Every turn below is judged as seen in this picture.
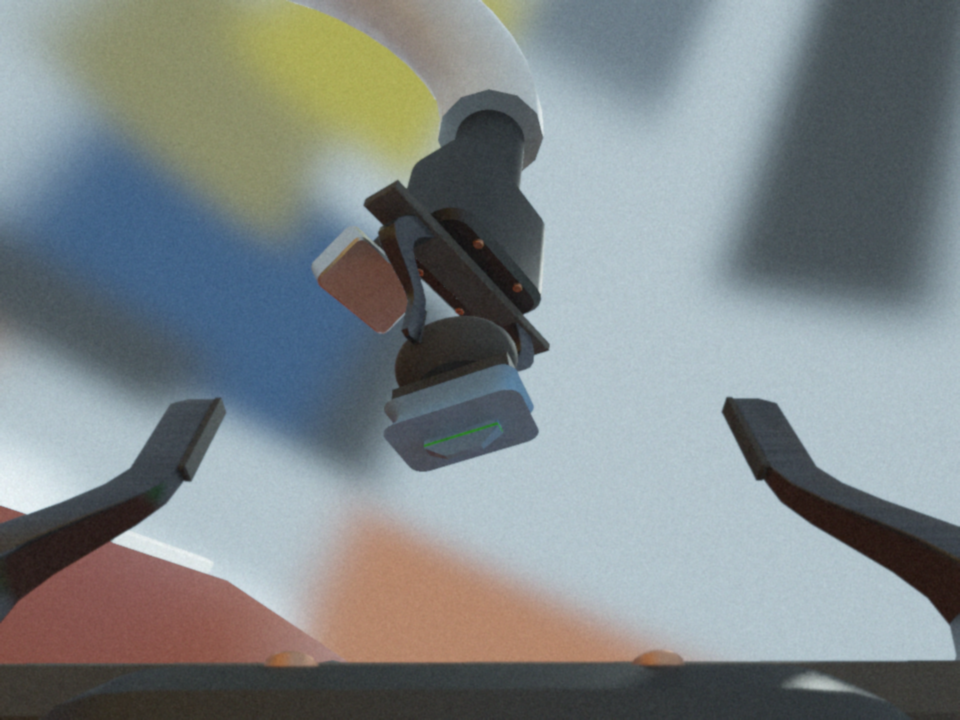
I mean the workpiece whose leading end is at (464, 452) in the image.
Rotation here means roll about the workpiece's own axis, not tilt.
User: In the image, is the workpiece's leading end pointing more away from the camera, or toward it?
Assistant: toward

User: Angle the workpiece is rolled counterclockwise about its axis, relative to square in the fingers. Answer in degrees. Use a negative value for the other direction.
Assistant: -15
